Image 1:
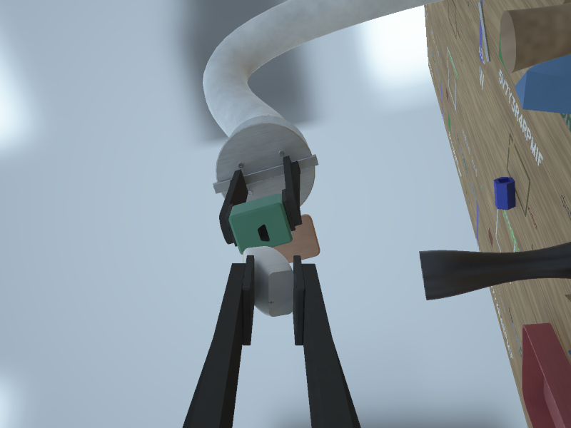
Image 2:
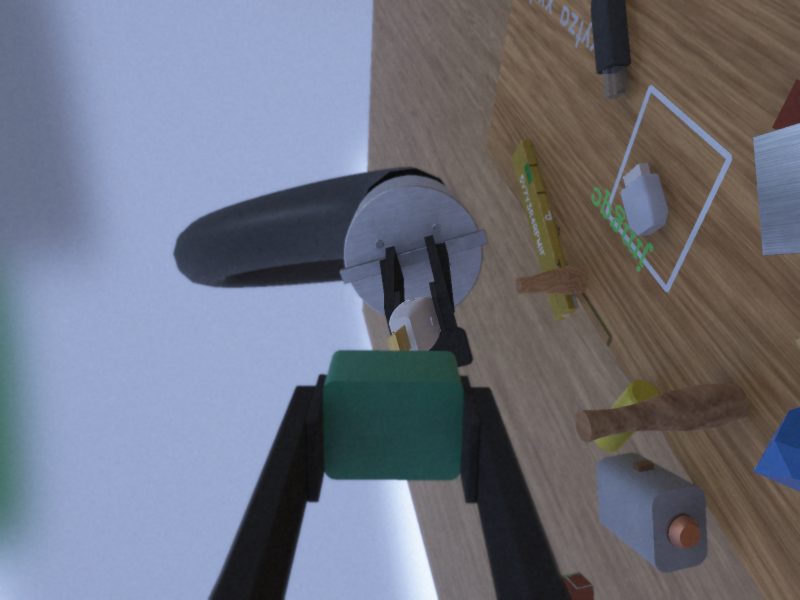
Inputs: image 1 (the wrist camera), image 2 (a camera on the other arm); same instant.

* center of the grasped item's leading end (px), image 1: (247, 258)
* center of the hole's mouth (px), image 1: (263, 233)
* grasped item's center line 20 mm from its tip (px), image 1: (263, 275)
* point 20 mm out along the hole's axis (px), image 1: (262, 248)
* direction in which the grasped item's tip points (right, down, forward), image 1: [-0.37, -0.19, 0.91]
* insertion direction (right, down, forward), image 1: [-0.02, -0.29, 0.96]
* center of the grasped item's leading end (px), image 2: (393, 346)
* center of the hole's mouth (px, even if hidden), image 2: (396, 384)
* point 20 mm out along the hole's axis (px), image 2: (396, 354)
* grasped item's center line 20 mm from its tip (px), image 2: (413, 328)
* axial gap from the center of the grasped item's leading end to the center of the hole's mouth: 62.5 mm
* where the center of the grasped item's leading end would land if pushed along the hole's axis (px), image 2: (392, 434)
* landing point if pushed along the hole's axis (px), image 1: (254, 210)

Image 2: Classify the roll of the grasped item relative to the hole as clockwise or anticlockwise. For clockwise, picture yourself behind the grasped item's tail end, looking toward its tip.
clockwise

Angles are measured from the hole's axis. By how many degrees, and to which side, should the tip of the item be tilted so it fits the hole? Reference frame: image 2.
21° to the right

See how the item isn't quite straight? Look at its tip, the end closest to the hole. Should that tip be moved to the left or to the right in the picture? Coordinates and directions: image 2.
Right

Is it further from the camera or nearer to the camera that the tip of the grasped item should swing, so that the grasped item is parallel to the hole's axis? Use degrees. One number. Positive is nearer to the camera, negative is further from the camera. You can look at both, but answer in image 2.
+1

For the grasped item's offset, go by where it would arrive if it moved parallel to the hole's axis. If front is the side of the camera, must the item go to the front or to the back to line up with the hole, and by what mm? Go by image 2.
To the front, 13.5 mm.

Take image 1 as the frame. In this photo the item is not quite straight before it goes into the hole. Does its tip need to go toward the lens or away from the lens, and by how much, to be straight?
Toward the lens, 7°

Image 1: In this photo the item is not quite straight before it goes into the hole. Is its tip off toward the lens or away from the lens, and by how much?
Away from the lens, 7°
